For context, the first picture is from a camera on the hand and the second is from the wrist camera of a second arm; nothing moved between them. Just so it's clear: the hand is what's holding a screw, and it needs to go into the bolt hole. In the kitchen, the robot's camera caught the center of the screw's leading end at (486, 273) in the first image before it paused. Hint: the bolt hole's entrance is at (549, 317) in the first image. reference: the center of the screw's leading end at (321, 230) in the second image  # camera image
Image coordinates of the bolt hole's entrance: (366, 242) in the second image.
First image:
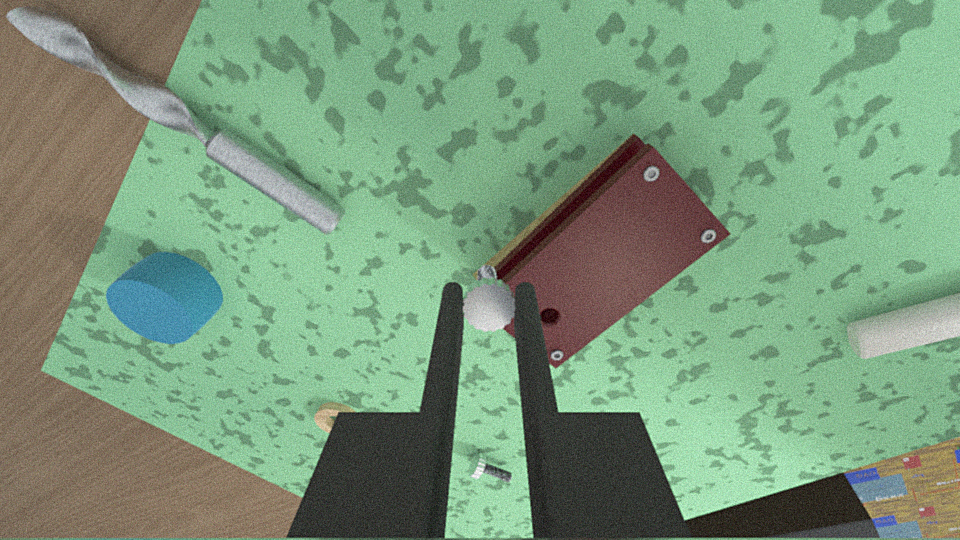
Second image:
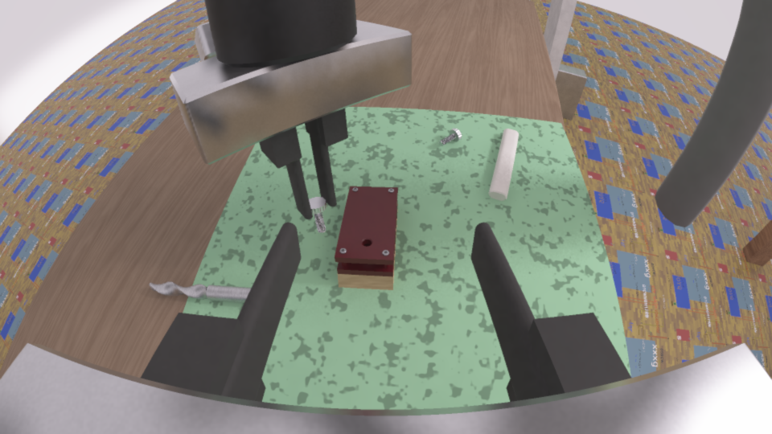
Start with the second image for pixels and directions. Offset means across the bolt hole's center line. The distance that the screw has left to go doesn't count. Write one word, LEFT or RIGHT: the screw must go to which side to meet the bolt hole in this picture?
RIGHT
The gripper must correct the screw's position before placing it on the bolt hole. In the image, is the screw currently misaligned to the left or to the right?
To the left
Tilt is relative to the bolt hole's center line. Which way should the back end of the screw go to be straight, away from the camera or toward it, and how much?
Toward the camera, 7.1 degrees.
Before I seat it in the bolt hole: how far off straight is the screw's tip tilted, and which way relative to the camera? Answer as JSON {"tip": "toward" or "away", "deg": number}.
{"tip": "toward", "deg": 7.1}
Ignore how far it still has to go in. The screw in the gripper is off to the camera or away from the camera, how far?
Away from the camera, 10.0 mm.
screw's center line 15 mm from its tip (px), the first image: (488, 292)
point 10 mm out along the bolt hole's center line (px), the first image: (553, 334)
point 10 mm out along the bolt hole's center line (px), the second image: (366, 232)
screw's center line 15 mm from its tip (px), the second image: (318, 214)
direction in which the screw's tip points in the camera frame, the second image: [0.06, 0.79, 0.61]
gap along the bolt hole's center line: 8.6 mm
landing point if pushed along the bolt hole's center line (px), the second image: (323, 238)
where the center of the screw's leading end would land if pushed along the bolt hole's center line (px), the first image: (486, 260)
